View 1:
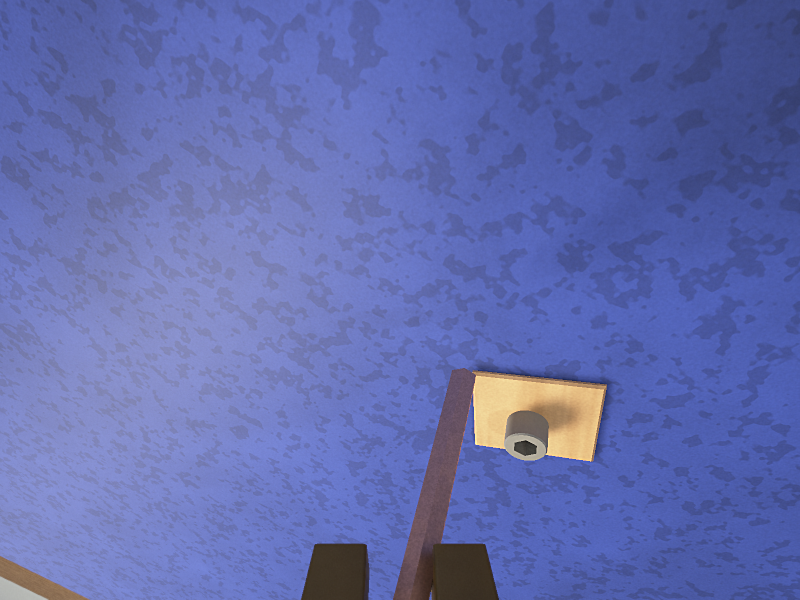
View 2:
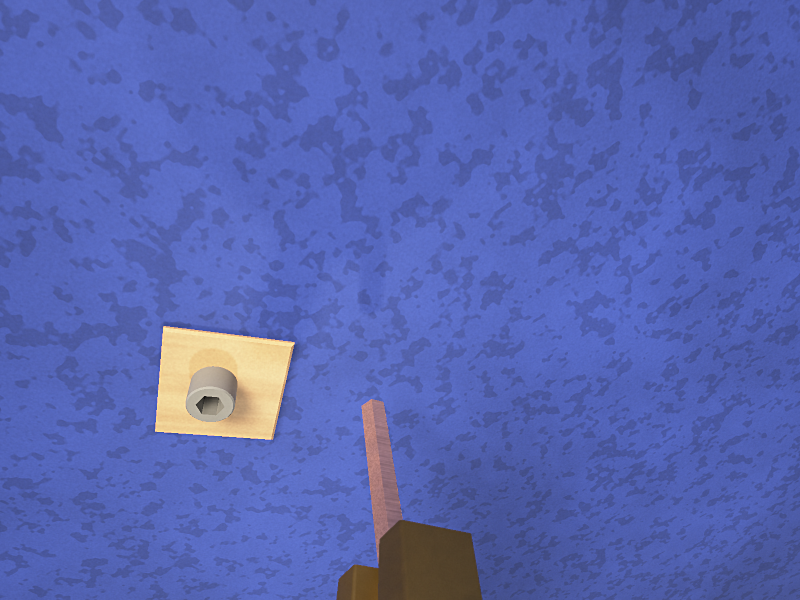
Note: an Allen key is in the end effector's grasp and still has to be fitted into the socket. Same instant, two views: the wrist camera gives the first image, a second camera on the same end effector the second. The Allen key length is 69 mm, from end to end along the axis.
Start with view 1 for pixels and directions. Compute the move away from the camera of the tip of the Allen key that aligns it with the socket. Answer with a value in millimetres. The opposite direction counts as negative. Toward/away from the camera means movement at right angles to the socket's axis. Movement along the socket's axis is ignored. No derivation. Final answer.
+36.4
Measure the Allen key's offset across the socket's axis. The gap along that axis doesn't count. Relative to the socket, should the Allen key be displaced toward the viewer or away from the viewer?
Away from the viewer
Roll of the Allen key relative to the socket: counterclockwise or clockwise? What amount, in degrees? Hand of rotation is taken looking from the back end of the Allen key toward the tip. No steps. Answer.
clockwise, 7.1 degrees
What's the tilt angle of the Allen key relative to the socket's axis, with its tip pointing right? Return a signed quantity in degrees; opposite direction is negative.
+0.5
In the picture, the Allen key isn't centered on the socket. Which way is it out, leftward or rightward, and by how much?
Leftward, 17.6 mm
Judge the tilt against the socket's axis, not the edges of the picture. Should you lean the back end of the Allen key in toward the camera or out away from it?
toward
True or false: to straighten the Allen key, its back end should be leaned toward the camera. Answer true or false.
true
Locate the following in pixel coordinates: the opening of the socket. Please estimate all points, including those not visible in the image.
[525, 448]
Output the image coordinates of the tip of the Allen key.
[463, 375]
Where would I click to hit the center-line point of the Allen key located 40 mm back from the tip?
[423, 547]
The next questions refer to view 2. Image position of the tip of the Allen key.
[373, 407]
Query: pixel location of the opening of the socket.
[210, 405]
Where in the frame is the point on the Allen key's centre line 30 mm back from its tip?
[387, 510]
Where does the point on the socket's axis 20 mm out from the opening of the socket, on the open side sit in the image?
[198, 467]
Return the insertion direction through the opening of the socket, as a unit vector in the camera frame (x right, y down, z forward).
[-0.18, -0.52, 0.84]
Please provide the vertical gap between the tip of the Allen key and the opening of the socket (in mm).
11.2 mm
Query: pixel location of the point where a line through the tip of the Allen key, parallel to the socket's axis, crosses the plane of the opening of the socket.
[367, 378]
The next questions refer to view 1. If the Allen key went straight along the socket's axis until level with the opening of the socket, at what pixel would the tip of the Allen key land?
[471, 343]
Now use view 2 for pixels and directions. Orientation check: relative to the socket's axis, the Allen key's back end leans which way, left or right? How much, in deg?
left, 2.6 degrees
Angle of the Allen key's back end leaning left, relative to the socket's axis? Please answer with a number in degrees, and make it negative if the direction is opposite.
+2.6
